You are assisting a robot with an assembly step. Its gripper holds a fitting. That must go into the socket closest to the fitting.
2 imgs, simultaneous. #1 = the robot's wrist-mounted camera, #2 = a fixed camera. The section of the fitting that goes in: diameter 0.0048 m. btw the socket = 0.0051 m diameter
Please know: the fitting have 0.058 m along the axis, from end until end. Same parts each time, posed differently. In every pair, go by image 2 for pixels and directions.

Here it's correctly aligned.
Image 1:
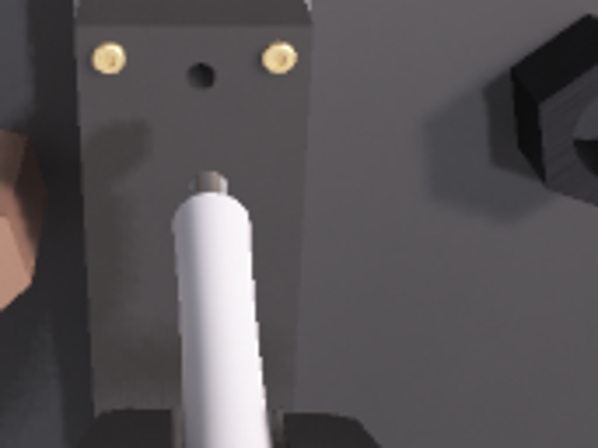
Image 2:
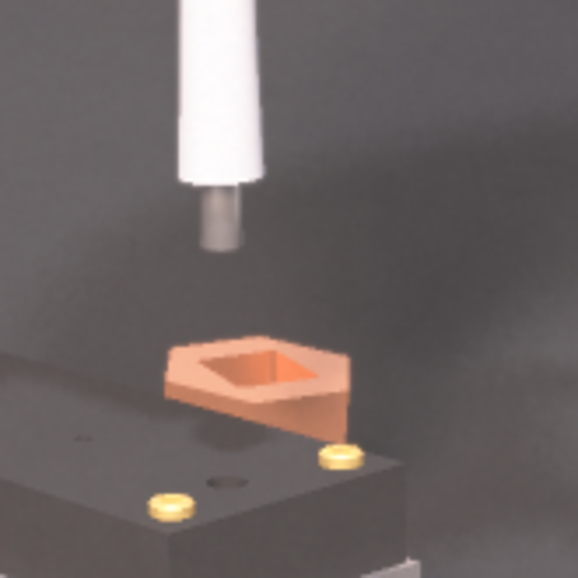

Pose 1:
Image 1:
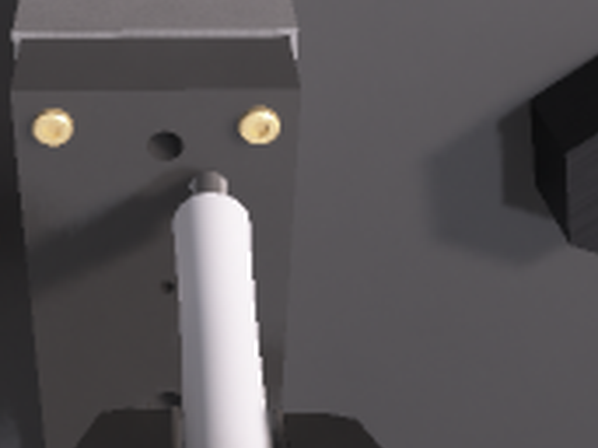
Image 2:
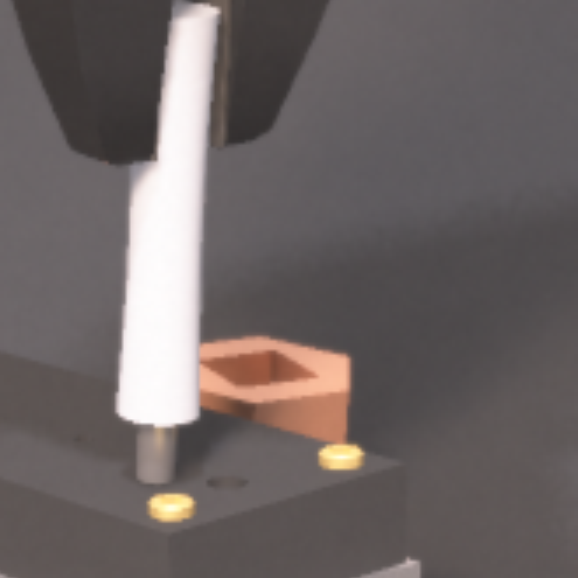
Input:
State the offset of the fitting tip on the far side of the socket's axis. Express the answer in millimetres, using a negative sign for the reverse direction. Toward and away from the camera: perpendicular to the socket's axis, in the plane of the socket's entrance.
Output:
1

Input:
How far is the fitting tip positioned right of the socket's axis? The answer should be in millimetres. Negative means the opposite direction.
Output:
-9

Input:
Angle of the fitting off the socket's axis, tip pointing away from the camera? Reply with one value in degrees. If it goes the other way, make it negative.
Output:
3

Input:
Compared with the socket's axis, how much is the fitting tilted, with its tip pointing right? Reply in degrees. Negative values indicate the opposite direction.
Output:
-4
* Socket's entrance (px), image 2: (227, 482)

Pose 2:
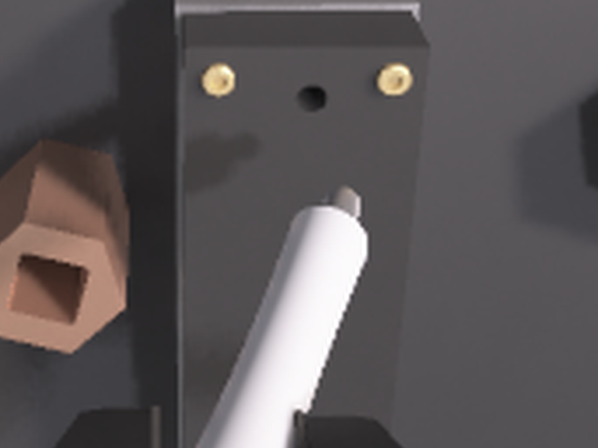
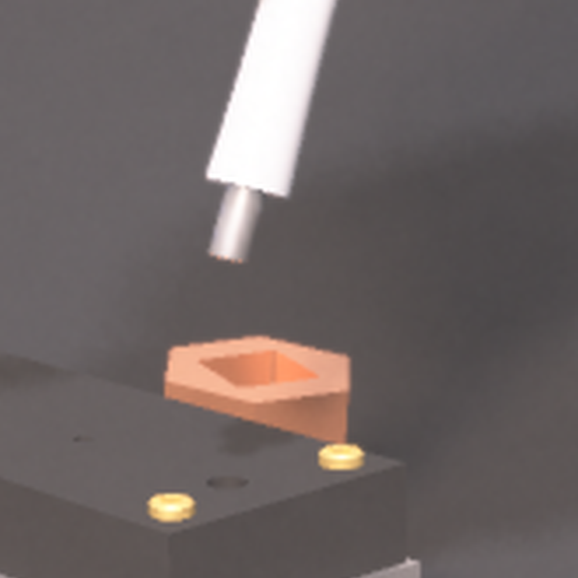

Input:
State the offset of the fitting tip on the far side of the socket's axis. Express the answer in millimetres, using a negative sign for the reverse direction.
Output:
-1

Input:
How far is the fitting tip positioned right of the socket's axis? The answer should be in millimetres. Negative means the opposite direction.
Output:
1

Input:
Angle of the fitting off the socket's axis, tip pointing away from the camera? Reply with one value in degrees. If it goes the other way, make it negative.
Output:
-15

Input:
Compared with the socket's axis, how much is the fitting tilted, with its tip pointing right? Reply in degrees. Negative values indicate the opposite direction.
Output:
-16
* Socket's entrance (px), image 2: (227, 482)
